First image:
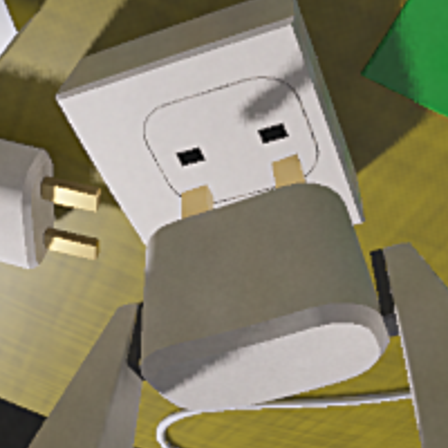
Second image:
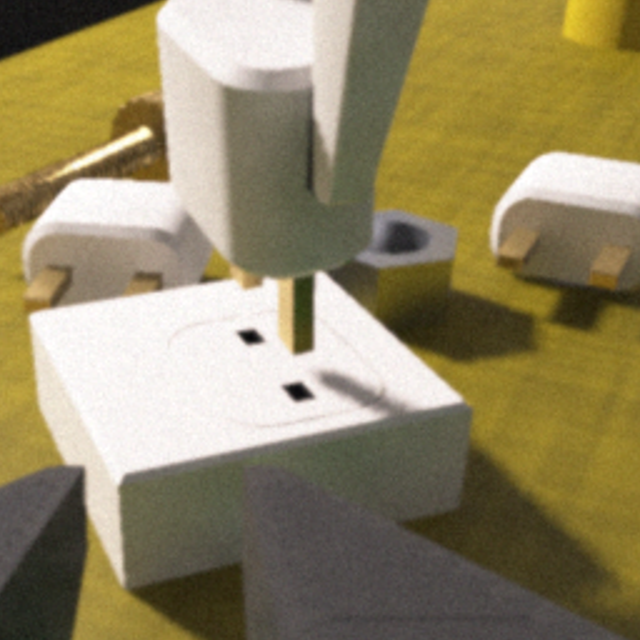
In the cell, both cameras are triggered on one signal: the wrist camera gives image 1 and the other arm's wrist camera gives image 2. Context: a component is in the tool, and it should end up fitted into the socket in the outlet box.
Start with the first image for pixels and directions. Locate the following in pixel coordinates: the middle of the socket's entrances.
(231, 145)
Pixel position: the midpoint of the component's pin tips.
(241, 178)
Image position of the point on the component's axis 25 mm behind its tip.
(251, 259)
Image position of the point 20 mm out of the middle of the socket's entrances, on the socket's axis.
(225, 197)
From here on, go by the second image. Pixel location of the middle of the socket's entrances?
(273, 363)
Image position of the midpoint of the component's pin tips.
(270, 313)
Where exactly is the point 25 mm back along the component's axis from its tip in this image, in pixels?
(267, 182)
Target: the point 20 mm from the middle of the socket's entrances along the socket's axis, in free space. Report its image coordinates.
(276, 262)
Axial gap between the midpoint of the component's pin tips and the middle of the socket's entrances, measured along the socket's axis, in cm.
1.2 cm
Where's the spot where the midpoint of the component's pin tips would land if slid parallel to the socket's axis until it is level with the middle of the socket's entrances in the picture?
(268, 371)
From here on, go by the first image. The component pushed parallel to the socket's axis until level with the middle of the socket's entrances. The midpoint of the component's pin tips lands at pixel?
(243, 149)
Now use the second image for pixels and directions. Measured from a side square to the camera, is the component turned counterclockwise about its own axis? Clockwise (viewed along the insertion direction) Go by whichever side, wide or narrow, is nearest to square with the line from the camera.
yes
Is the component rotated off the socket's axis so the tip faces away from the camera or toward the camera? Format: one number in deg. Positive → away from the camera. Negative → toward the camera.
7
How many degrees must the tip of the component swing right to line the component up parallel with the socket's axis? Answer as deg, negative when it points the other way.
-3
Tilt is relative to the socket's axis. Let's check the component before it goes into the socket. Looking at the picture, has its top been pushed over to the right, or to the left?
Left
